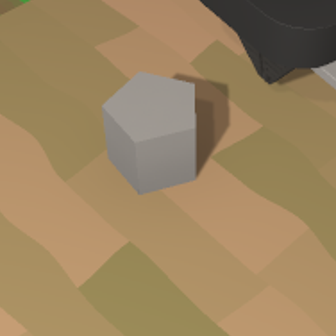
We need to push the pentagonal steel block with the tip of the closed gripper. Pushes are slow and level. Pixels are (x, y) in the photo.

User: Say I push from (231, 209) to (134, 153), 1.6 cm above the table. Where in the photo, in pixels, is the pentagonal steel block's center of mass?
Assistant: (154, 132)

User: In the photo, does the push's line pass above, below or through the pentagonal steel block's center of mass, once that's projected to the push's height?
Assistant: Below it

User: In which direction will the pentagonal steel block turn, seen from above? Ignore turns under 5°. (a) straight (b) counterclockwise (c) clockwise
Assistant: c
